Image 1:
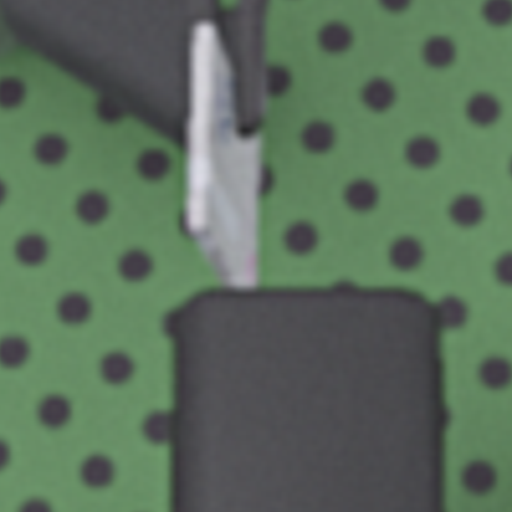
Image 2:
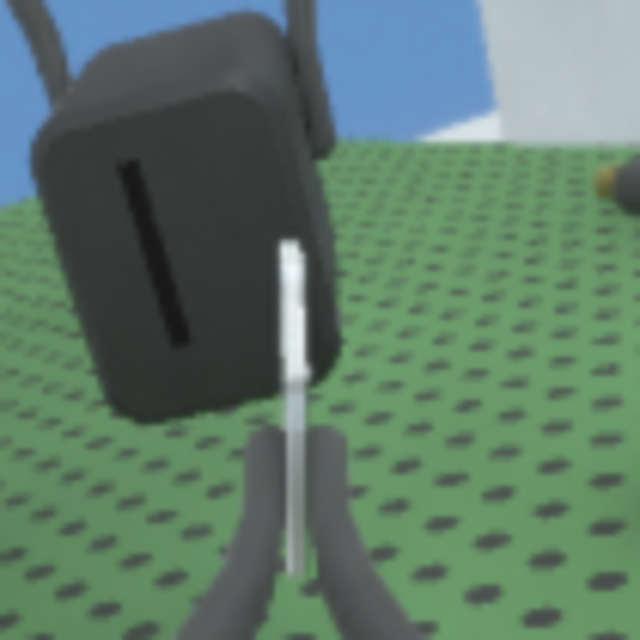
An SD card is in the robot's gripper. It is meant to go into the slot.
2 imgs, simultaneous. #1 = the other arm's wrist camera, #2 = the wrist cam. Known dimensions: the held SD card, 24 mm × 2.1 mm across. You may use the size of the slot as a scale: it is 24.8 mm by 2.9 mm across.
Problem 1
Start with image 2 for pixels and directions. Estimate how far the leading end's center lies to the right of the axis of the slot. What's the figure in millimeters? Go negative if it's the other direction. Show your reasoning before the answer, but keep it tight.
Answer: Leading end at (291, 336), slot at (155, 256)
Gap along the axis ≈ 13.8 mm
Pushed straight in, it lands at (292, 299)
Its miss has a component of 142.0 px to the right
Scale that way ≈ 7.87 px/mm
Offset = 142.0 / 7.87 = 18.0 mm
Answer: 18.0

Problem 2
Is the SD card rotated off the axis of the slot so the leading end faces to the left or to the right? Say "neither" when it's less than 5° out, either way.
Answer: neither

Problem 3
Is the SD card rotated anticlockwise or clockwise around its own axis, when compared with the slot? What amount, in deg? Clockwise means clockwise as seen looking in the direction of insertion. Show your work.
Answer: Across its leading end, its midline runs from (282, 336) to (300, 336)
Matched to the slot, that would run from (283, 338) to (300, 334)
So it's rolled about 14° clockwise
Answer: clockwise, 14°

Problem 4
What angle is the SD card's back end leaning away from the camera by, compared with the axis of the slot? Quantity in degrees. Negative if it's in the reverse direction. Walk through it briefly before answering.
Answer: If it were straight, the SD card would be seen about 20° from end-on
It's seen about 27° from end-on
Its back end leans 27 - 20 = 7° further from the camera, so its leading end points nearer to the camera
Answer: 7

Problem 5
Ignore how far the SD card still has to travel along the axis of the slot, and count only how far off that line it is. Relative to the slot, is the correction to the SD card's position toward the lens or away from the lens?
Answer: Toward the lens

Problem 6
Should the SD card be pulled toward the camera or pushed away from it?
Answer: pulled
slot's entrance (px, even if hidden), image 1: (336, 343)
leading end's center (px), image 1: (224, 275)
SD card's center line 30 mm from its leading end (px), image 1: (228, 95)
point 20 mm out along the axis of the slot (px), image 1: (336, 200)
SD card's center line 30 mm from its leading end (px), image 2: (296, 471)
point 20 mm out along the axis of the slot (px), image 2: (139, 308)
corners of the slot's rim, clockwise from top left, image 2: (116, 164), (138, 158), (193, 344), (171, 349)
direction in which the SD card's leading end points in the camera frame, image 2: [-0.02, -0.54, 0.84]
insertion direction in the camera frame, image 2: [0.01, -0.43, 0.90]
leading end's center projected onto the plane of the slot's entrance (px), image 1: (223, 370)

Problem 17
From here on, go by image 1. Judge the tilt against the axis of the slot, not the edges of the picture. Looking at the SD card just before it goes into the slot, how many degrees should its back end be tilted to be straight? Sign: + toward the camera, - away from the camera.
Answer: +8°

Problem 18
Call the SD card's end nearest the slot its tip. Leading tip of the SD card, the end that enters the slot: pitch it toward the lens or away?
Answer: Away

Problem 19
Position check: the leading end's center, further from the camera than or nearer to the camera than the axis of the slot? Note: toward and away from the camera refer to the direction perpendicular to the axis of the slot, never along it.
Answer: further

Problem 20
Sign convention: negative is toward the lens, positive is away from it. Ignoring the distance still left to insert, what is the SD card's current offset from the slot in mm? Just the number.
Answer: 10.0
